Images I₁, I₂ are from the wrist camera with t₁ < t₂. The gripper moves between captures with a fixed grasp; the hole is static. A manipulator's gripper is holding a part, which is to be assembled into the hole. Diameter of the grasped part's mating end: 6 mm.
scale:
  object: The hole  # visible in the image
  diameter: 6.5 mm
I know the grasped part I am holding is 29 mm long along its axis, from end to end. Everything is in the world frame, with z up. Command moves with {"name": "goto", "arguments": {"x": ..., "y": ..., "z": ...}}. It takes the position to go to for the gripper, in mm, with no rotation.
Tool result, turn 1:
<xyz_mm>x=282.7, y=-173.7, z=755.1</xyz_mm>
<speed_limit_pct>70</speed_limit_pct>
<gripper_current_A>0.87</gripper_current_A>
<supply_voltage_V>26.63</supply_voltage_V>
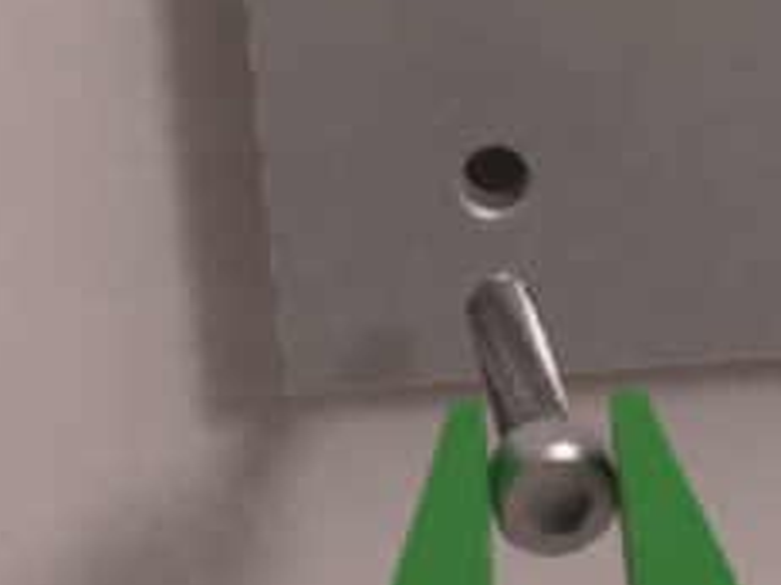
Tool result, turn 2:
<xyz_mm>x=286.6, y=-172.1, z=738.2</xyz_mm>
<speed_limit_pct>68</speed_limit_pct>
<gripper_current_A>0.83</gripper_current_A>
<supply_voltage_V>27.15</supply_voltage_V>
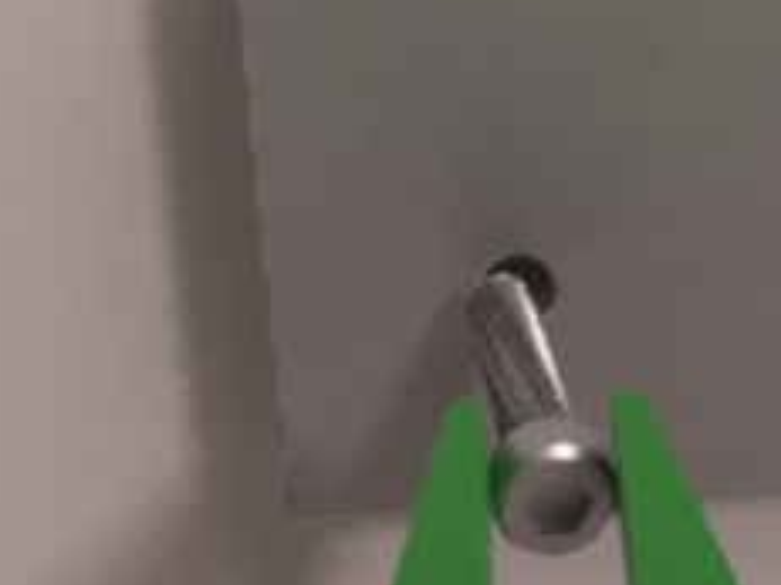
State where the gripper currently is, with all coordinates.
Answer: x=286.6, y=-172.1, z=738.2

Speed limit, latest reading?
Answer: 68%

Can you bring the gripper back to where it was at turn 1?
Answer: {"name": "goto", "arguments": {"x": 282.7, "y": -173.7, "z": 755.1}}

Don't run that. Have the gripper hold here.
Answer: {"name": "goto", "arguments": {"x": 286.6, "y": -172.1, "z": 738.2}}
